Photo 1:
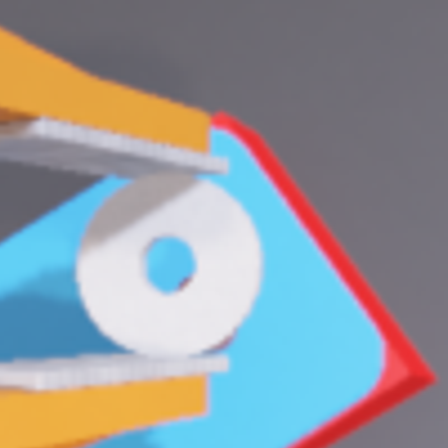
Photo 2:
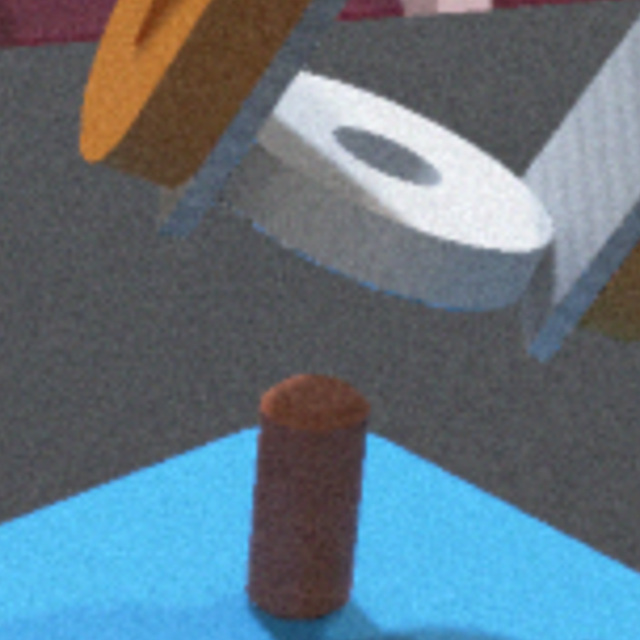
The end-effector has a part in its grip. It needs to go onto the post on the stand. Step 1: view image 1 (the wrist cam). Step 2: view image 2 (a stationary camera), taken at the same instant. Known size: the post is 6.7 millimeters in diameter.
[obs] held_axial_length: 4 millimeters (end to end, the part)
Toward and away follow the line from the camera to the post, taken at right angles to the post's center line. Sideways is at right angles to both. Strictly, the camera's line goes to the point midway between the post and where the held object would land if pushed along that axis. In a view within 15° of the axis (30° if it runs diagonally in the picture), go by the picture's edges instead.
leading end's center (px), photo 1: [173, 265]
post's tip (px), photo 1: [198, 293]
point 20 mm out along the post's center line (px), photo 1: [173, 231]
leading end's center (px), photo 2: [356, 219]
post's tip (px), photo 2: [316, 392]
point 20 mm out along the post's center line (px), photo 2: [342, 99]
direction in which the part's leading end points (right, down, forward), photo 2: [-0.47, 0.87, 0.16]
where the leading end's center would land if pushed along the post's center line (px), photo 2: [339, 401]
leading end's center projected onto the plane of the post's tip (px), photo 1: [189, 302]
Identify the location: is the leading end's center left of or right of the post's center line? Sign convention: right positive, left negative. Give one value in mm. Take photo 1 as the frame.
-1.6
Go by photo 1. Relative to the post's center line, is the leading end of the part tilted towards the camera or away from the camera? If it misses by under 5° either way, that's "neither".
away
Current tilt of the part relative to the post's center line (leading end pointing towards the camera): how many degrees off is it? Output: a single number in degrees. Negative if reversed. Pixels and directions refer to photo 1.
-20
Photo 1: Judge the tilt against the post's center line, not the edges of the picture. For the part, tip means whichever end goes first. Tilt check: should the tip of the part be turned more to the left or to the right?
left
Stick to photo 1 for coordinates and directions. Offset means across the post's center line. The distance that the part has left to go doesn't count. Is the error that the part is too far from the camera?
No
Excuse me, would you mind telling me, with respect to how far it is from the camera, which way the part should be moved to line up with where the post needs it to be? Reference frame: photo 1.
Farther from the camera
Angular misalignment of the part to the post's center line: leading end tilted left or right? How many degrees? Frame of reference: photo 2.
left, 20°
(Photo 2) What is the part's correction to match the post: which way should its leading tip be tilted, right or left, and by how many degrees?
Right, 20 degrees
